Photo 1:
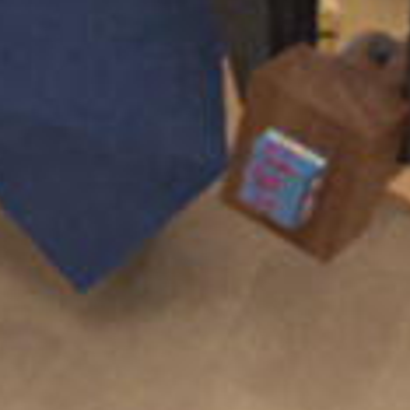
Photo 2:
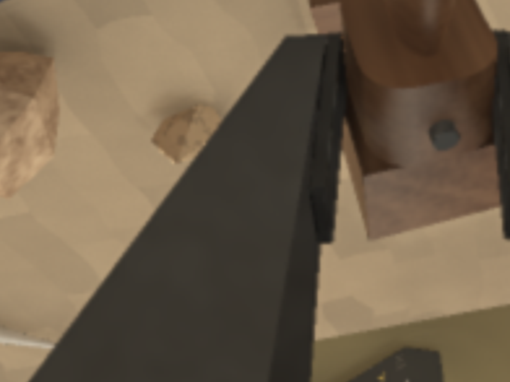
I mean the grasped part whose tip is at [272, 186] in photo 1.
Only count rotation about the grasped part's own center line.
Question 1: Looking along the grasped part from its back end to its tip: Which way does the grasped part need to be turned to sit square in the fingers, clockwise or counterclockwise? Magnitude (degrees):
Clockwise, 16°
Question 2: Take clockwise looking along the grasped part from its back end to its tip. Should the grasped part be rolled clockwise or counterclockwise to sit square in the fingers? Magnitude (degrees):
Clockwise, 16°
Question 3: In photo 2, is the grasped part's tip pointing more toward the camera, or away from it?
Away
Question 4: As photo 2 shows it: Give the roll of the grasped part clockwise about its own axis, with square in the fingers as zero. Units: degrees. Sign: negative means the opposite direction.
-16
